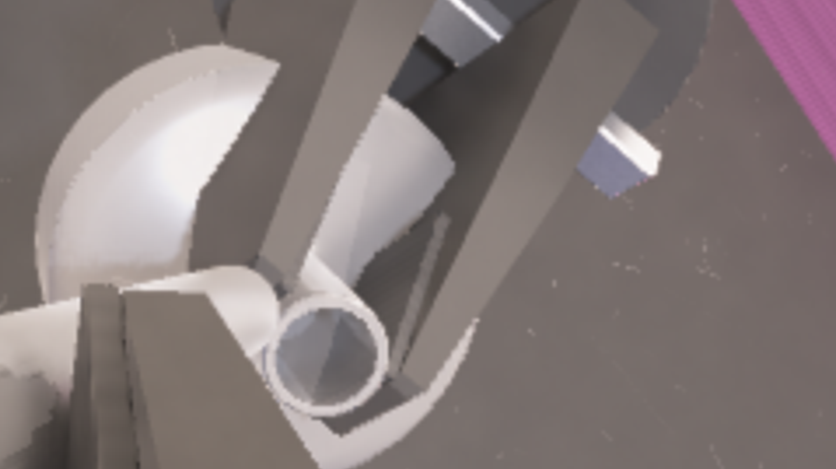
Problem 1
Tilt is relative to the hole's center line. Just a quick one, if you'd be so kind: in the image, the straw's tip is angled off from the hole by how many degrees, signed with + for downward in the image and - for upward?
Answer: +11°
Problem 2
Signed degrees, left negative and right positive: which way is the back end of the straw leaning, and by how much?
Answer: -17°
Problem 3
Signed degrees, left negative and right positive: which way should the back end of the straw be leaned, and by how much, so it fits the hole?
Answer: +17°
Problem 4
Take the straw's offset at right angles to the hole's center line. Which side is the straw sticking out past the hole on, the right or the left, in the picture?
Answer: left
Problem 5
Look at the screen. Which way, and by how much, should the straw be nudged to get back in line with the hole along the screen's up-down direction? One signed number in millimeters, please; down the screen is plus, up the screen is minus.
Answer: +6.1 mm
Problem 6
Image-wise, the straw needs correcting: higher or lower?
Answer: Lower
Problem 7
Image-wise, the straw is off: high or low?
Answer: High
